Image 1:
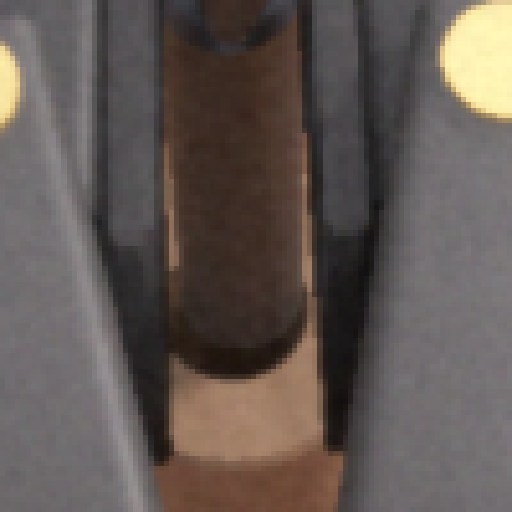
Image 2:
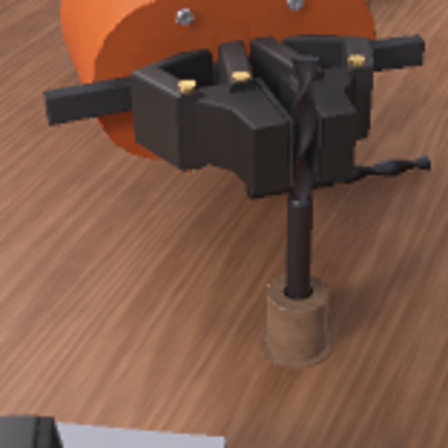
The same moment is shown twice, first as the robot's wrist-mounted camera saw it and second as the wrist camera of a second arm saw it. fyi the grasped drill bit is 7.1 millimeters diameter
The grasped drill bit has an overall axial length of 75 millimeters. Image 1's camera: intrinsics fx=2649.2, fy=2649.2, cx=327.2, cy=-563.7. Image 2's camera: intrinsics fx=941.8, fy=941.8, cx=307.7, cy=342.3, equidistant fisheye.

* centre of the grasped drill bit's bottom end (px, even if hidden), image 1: (241,295)
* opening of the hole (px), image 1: (234,307)
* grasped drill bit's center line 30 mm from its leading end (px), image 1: (229,21)
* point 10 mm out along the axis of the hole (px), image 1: (229,226)
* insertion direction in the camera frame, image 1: [0.00, 0.68, 0.73]
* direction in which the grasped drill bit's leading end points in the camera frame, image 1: [0.00, 0.69, 0.73]
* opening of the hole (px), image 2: (298,291)
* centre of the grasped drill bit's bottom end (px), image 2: (297,292)
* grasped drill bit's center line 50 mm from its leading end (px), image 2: (302,144)
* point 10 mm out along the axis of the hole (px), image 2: (299,264)
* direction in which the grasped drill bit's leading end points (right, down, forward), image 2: [-0.03, 0.74, 0.67]
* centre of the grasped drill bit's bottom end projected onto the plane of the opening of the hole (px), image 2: (297,292)
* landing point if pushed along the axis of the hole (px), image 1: (241,296)
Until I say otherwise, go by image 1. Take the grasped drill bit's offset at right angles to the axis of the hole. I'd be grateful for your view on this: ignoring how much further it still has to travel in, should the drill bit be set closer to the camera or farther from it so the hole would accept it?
closer
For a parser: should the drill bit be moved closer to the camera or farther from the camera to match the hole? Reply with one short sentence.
It should be moved closer to the camera.
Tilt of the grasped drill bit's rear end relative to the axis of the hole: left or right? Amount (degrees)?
0 degrees
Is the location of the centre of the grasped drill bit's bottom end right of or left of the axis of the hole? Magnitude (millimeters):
0 mm
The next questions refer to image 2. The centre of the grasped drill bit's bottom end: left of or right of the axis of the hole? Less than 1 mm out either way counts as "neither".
neither
